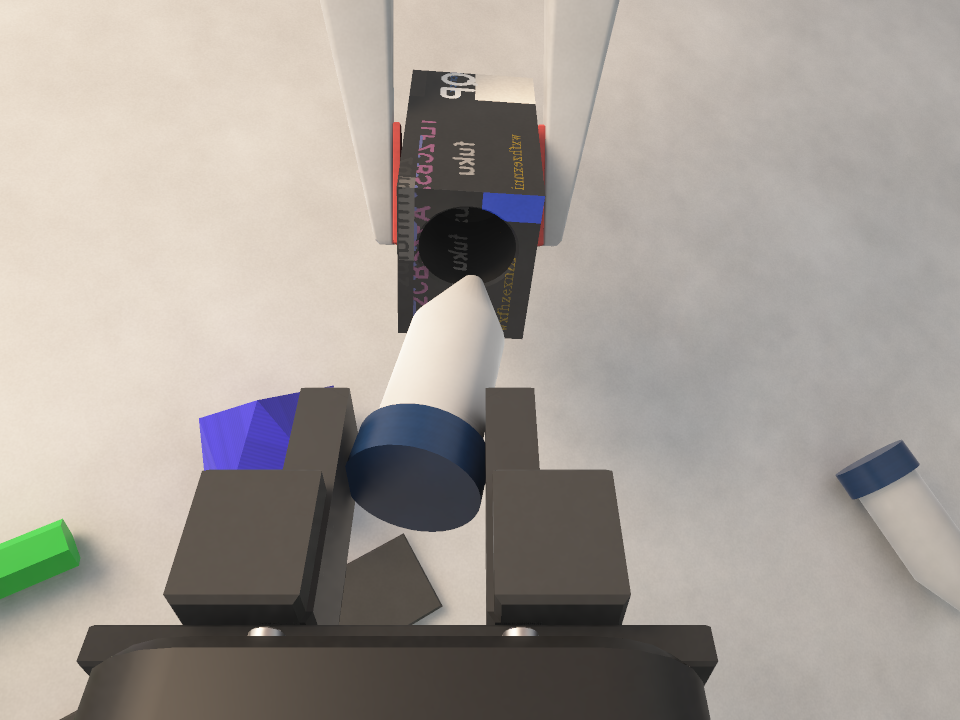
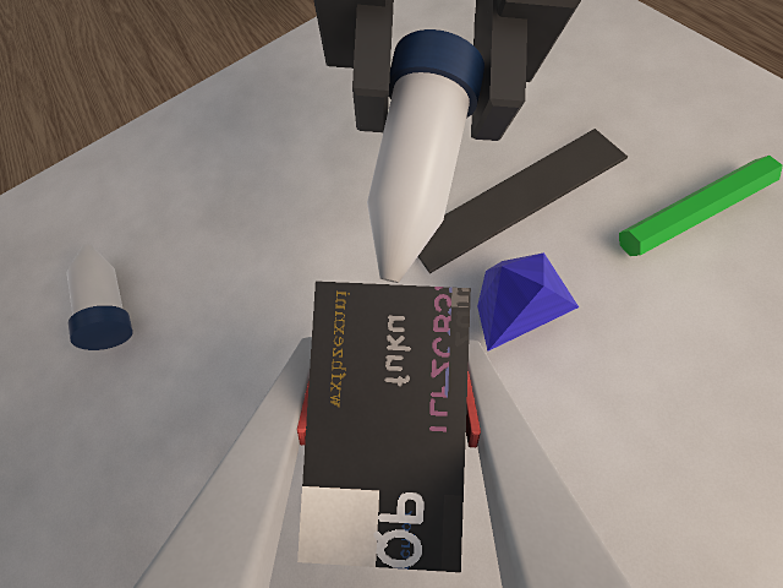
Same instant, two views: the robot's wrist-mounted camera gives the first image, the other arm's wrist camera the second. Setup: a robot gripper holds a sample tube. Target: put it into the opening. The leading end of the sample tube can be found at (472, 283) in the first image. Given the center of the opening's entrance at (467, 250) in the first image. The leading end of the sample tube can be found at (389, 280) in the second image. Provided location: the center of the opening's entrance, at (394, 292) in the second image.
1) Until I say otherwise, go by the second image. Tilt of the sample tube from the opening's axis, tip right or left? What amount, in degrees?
left, 10 degrees

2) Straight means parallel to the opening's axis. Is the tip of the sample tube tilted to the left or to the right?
The tip is tilted to the left.

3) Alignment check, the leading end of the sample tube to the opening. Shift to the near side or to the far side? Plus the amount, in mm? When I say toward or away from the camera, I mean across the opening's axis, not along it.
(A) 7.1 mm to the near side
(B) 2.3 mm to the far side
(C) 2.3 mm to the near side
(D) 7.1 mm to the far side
A

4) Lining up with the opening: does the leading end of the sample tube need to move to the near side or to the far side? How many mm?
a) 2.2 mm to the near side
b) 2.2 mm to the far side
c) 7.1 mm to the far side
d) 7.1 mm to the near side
d

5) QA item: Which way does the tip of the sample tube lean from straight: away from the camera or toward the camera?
The tip leans 2° away from the camera.
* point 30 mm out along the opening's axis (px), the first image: (465, 338)
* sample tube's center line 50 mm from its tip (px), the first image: (426, 441)
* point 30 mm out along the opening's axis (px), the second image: (400, 176)
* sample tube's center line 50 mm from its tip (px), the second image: (429, 104)
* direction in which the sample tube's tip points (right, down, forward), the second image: [-0.22, 0.97, -0.04]
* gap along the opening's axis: 3.8 mm
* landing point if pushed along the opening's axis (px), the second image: (388, 294)
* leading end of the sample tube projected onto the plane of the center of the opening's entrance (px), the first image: (472, 273)
